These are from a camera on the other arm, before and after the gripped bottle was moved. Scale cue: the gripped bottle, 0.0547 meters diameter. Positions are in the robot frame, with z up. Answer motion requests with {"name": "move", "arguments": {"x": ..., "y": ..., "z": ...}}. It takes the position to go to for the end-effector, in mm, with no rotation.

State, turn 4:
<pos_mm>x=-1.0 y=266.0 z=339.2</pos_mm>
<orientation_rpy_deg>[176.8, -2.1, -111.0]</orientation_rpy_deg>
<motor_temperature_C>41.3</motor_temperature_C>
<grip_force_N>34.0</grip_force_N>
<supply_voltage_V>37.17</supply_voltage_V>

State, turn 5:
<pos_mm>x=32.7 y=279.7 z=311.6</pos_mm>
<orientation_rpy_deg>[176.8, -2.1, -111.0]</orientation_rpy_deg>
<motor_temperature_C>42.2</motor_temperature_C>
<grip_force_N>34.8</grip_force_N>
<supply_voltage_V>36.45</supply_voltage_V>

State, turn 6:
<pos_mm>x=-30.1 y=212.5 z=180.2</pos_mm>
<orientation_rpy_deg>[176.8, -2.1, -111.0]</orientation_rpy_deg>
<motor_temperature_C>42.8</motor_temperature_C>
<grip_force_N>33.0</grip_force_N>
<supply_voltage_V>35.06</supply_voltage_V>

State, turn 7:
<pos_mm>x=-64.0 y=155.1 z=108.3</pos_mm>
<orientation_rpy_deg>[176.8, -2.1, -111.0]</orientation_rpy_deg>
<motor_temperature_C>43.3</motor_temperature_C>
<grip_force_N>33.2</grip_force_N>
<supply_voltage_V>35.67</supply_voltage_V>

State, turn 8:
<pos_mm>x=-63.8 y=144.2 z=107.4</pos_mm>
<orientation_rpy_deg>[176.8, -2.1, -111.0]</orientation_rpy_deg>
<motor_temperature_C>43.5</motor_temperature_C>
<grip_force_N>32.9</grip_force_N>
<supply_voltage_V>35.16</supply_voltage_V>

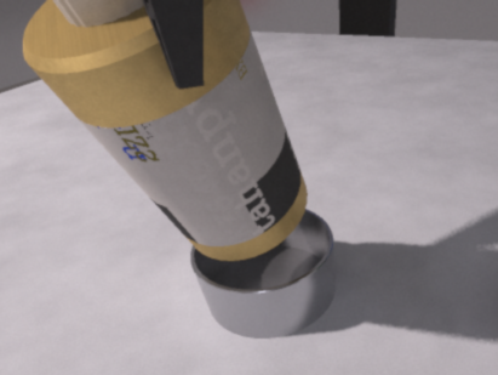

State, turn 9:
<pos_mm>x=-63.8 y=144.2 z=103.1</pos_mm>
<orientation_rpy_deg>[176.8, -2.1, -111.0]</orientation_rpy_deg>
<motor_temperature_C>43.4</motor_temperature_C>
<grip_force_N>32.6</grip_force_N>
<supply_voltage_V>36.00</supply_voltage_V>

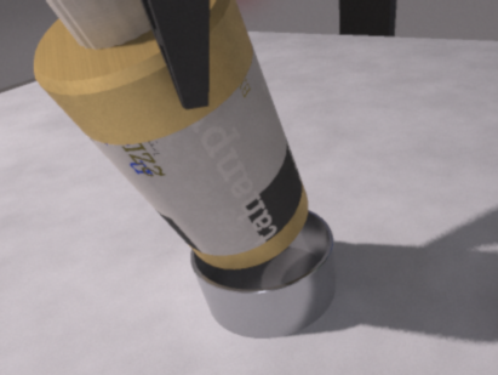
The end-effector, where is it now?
x=-63.8 y=144.2 z=103.1

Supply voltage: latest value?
36.00 V

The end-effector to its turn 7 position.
{"name": "move", "arguments": {"x": -64.0, "y": 155.1, "z": 108.3}}

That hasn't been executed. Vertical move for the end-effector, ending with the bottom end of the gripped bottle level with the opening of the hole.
{"name": "move", "arguments": {"x": -63.8, "y": 144.2, "z": 89.9}}
